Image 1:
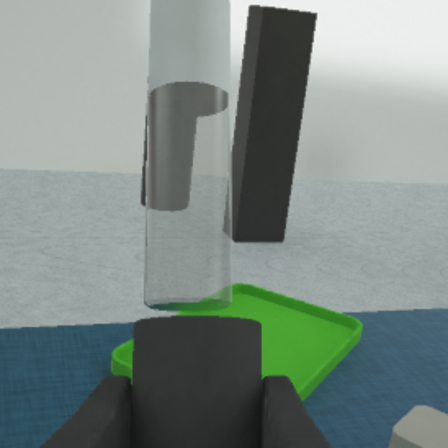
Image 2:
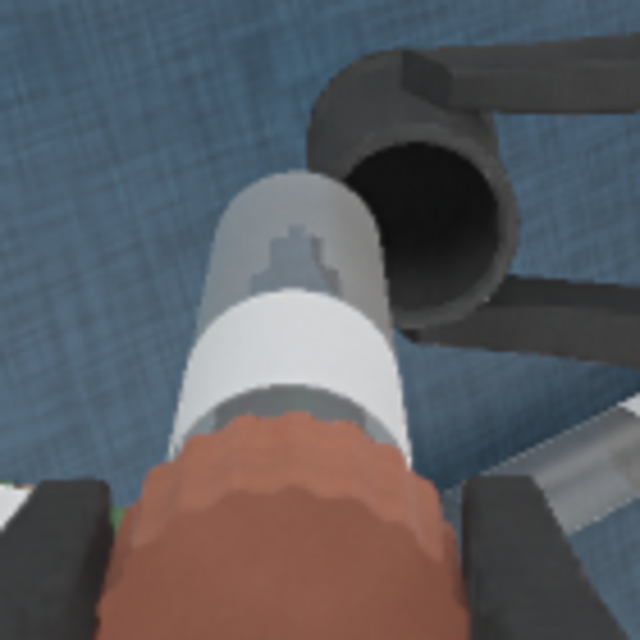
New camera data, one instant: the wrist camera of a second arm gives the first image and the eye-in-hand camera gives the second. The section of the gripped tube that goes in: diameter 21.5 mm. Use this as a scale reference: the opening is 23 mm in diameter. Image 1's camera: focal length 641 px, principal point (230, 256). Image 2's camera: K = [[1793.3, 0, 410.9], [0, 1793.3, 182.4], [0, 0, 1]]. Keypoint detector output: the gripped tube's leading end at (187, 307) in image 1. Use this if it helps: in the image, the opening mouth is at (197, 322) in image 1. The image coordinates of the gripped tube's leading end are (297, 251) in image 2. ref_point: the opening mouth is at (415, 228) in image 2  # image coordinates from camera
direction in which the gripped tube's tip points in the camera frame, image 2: [-0.05, -0.23, 0.97]
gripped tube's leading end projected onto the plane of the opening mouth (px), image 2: (298, 240)
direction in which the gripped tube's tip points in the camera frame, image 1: [0.00, 0.98, -0.20]

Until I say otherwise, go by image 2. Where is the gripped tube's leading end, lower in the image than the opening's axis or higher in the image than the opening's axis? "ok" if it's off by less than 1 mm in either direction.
lower

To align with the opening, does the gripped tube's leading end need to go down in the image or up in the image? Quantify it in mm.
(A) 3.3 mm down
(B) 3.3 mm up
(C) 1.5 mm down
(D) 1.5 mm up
D
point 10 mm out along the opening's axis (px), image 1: (198, 278)
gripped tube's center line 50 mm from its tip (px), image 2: (292, 380)
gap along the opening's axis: 5.5 mm

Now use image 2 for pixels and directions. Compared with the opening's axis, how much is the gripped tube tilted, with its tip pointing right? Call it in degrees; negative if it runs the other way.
-1
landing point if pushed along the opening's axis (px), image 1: (187, 329)

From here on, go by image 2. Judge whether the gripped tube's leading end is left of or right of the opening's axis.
left

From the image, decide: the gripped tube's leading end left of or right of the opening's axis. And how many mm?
left, 15.4 mm
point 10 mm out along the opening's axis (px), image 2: (418, 248)
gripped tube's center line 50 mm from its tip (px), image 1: (189, 116)

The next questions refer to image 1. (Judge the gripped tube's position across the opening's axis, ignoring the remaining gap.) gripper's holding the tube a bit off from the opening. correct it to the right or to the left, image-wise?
to the right

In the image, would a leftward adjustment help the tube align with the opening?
No
